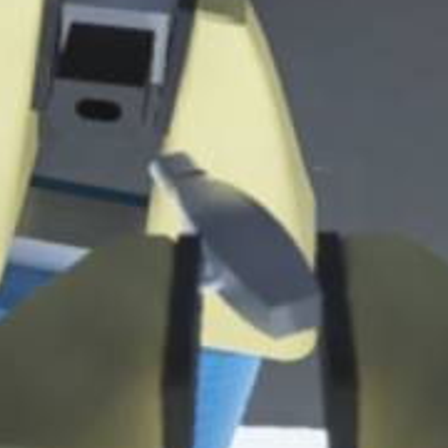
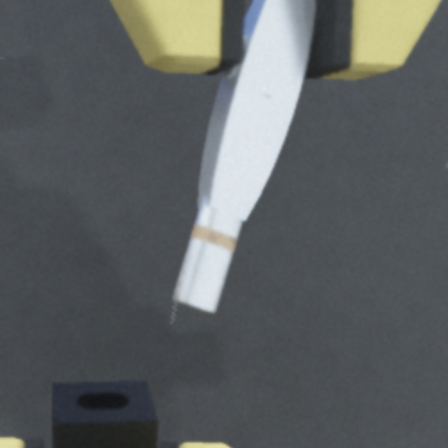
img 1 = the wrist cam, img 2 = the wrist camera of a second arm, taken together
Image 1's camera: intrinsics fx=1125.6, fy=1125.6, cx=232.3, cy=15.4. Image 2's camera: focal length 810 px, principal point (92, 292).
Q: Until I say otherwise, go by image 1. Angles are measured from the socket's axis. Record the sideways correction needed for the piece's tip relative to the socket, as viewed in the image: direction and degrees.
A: Right, 16°
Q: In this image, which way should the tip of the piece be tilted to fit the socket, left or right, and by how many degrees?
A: Right, 16 degrees
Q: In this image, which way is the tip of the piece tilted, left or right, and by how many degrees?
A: Left, 16 degrees
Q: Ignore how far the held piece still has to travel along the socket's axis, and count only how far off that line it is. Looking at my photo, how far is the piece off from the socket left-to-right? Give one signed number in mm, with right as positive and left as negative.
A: +10.0 mm
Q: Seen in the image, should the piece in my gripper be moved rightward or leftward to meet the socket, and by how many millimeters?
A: Leftward, 10.0 mm
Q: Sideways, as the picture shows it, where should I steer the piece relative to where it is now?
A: Further left
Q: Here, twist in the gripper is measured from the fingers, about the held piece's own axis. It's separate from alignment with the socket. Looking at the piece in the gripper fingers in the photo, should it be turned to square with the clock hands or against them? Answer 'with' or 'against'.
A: with
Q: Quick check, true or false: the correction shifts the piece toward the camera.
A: False
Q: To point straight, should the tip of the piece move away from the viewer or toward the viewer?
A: toward
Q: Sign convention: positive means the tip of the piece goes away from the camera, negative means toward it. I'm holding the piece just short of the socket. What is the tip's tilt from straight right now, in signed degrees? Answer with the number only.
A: 29
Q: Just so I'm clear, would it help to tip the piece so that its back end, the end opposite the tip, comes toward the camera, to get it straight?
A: No
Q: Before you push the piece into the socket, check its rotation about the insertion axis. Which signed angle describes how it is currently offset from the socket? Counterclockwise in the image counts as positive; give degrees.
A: +11°
